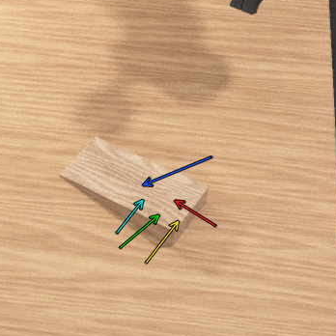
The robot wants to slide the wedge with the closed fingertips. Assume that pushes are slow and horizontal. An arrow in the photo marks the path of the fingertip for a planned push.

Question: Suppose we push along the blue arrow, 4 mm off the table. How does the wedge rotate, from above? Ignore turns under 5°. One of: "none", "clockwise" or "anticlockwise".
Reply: anticlockwise
